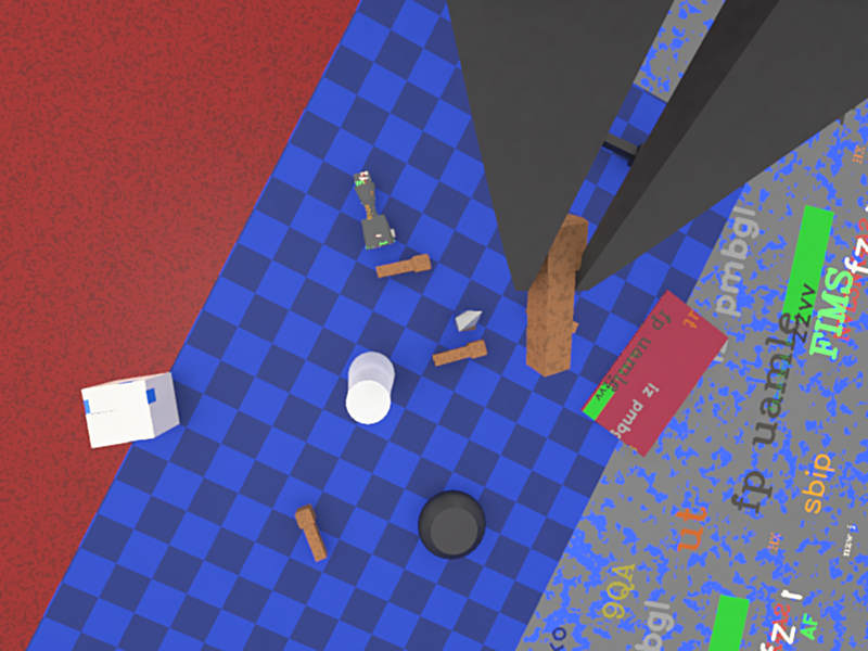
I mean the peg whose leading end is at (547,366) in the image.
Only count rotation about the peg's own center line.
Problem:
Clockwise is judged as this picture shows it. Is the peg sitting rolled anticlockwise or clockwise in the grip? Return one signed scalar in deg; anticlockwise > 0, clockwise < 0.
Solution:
26
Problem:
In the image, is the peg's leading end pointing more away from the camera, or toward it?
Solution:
away
